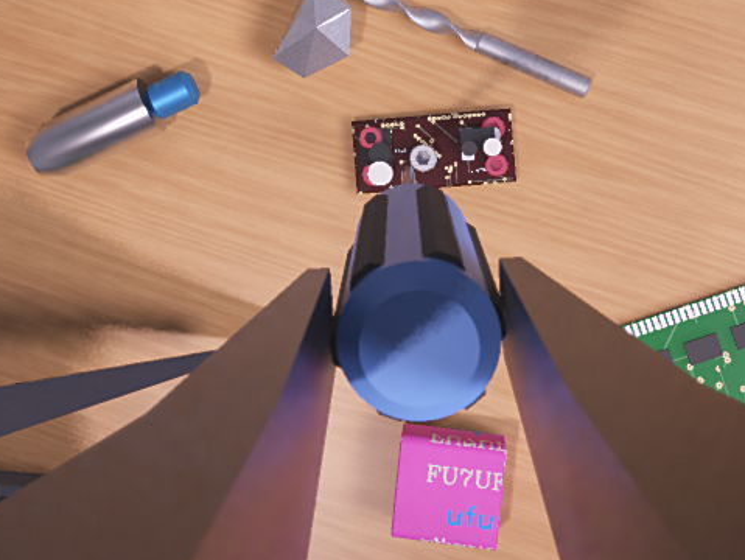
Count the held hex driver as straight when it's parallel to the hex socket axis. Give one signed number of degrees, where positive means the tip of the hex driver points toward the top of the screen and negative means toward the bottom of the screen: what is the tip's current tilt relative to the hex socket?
8

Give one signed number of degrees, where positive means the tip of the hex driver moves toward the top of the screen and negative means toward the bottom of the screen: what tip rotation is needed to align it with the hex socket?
-8

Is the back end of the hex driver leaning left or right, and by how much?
Right, 3°

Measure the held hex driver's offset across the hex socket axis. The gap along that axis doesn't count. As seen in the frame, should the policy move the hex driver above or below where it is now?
Above

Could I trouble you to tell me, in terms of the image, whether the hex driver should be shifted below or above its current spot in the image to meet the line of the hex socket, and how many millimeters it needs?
Above, 3.7 mm

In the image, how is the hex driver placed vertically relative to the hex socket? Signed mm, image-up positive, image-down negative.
-3.7 mm

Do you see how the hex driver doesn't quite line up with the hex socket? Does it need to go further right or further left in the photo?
It needs to go further right.

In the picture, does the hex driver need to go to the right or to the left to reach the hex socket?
It needs to go to the right.

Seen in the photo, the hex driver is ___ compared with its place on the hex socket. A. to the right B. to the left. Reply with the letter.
B
